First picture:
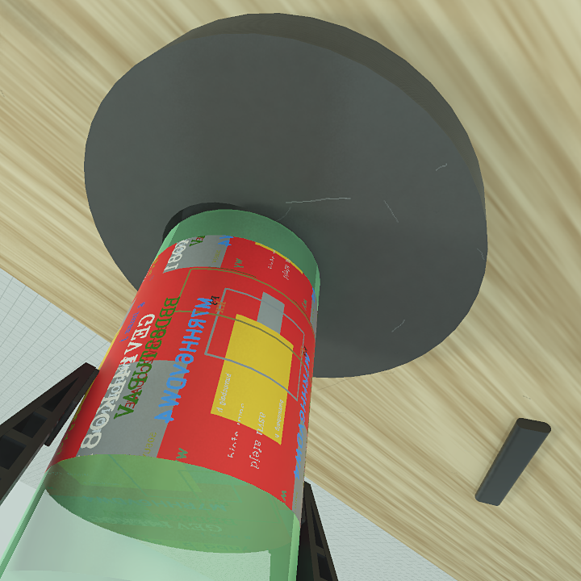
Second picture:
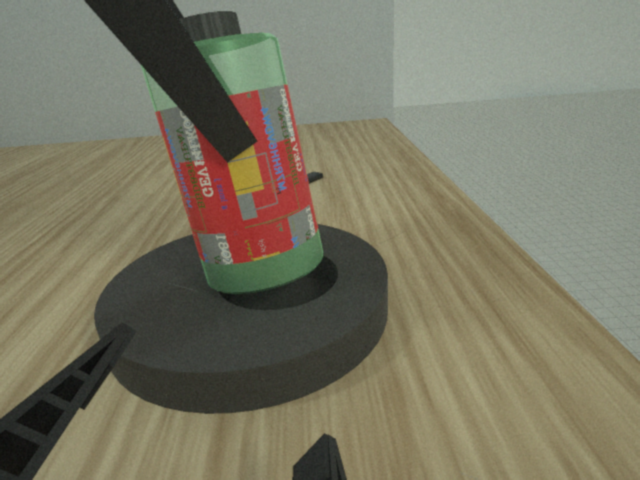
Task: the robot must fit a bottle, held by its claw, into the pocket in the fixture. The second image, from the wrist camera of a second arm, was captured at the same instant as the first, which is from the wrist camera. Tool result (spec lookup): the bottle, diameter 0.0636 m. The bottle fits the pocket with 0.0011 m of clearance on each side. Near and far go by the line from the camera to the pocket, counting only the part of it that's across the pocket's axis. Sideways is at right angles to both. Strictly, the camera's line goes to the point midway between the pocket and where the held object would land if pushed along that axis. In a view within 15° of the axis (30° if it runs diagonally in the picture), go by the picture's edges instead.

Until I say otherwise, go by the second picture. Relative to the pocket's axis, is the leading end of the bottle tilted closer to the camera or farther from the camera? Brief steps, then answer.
If it were straight, the bottle would be seen about 62° from end-on
It's seen about 69° from end-on
Its back end leans 69 - 62 = 7° farther from the camera, so its leading end points closer to the camera
Answer: closer

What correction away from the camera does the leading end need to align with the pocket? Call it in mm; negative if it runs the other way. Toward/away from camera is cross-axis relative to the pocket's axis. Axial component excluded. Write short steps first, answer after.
The second picture: leading end at (266, 268), pocket at (278, 276)
The first picture: leading end at (240, 274), pocket at (235, 270)
Let g be the gap along the axis, d the offset away from the second picture's camera, and s the offset to the right in the second picture
s ≈ -5.7 mm
In the second picture it looks 5.1 mm out along the axis: 0.87 g + 0.49 d + 0.01 s = 5.1
In the first picture it looks 2.4 mm across the axis (right is positive): 0.98 d - 0.2 s = 2.4
Solving: g = 5.2 mm, d = 1.3 mm
Answer: -1.3

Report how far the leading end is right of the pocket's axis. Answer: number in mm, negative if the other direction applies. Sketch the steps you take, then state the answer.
Leading end at (266, 268), pocket at (278, 276)
Gap along the axis ≈ 5.1 mm
Pushed straight in, it lands at (267, 276)
Its miss has a component of 10.4 px left
Scale that way ≈ 1.84 px/mm
Offset = 10.4 / 1.84 = 5.7 mm
Answer: -5.7

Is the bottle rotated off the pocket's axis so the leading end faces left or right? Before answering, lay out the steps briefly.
Leading end at (266, 268)
50 mm back along its center line: (243, 178)
If it were straight, that would be at (254, 179)
The difference has a component of 11.5 px left
At about 2.01 px/mm, that's 11.5 / 2.01 = 5.7 mm
Its back end leans asin(5.7 / 50) = 7° that way, so its leading end points right
Answer: right
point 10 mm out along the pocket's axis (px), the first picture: (226, 286)
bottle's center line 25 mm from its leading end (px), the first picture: (227, 320)
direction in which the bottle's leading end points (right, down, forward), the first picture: [0.11, -0.69, 0.71]
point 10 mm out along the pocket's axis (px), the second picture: (276, 259)
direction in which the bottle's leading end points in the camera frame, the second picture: [0.20, 0.93, 0.32]
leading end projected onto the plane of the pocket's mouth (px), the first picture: (244, 265)
